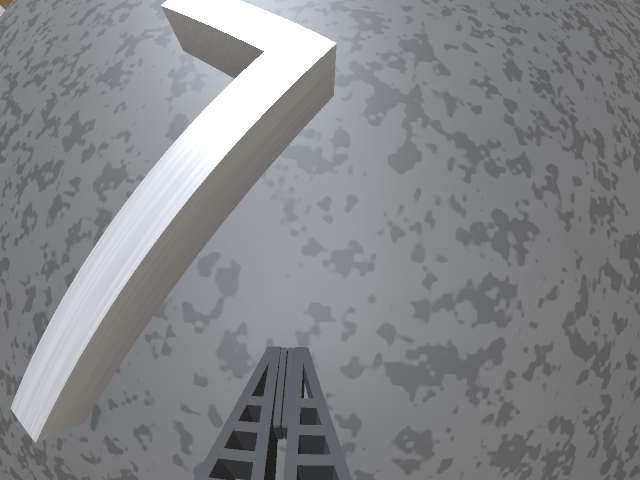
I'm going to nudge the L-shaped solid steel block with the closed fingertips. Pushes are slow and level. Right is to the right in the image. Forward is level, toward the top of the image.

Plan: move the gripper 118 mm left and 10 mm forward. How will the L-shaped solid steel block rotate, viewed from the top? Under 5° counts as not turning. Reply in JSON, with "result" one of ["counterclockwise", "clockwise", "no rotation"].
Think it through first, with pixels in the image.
The push goes from (288, 356) to (25, 301).
In the image, it goes mostly left.
The center of mass is at (173, 179). Projected to the push's height, it's at (185, 190).
The push's line passes below the center of mass.
Pushing left, below the center of mass, turns it clockwise.
Answer: {"result": "clockwise"}

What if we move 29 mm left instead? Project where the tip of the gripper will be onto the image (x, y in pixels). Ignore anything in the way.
(199, 351)
